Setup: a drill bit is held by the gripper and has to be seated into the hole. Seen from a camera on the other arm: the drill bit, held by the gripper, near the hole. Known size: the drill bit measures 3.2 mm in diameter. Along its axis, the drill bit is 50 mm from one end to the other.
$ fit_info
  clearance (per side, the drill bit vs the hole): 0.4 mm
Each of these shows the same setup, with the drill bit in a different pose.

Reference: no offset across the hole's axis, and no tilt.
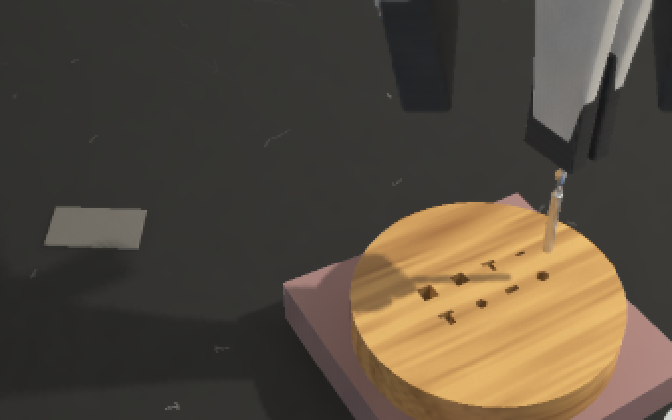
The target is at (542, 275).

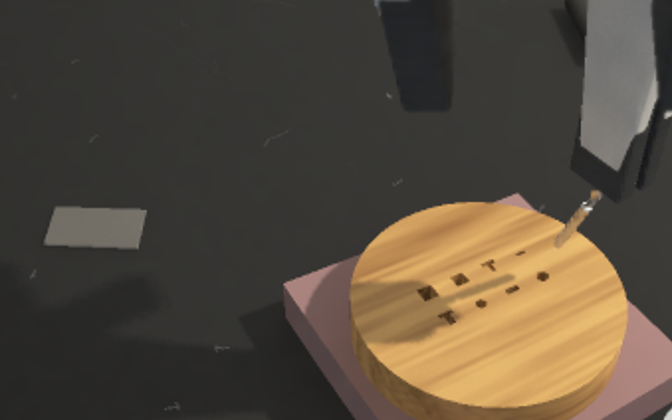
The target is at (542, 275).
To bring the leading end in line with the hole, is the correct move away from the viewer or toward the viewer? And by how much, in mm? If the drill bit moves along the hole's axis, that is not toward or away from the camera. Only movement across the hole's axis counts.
1 mm toward
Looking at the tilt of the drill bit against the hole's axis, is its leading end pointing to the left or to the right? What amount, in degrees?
16 degrees left
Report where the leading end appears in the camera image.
(557, 244)
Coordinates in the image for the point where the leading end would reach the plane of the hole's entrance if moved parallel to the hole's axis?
(551, 275)

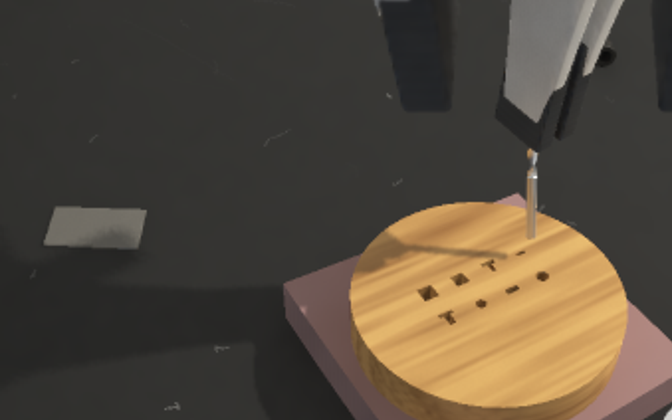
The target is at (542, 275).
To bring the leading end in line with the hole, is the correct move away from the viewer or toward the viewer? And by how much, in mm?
8 mm toward
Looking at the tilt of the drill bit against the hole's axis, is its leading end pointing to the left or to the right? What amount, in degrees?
7 degrees right
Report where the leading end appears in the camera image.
(530, 237)
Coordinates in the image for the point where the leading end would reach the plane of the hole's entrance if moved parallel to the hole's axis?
(527, 255)
